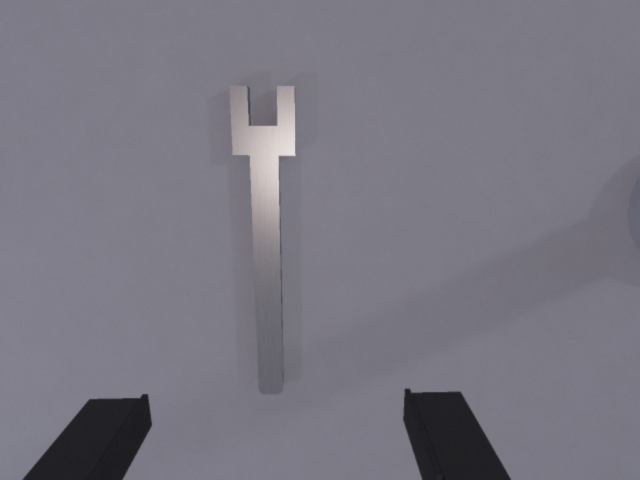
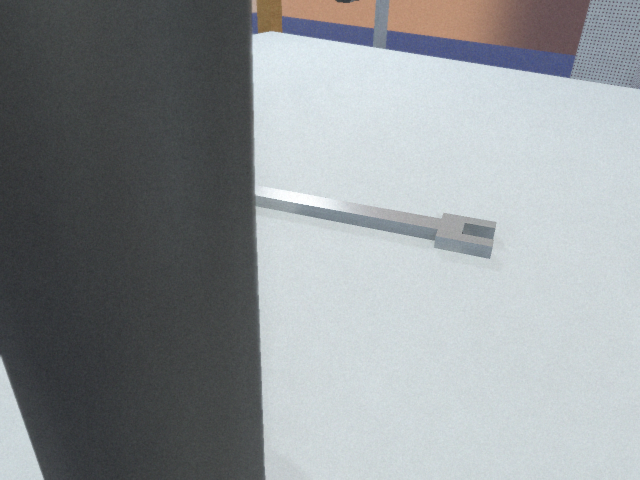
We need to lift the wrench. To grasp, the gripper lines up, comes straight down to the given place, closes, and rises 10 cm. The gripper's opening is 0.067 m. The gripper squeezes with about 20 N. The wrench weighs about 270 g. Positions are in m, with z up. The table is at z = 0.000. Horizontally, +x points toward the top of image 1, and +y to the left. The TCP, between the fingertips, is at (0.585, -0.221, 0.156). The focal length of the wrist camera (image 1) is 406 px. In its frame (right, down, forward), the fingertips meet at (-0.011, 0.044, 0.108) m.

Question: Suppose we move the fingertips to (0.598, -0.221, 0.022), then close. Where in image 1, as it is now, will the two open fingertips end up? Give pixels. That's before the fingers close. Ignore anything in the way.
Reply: (238, 237) and (354, 235)

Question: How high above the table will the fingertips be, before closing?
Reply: 0.022 m

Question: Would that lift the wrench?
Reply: No

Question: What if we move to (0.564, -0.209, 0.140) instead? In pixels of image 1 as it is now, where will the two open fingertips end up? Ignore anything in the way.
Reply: (138, 436) and (351, 431)
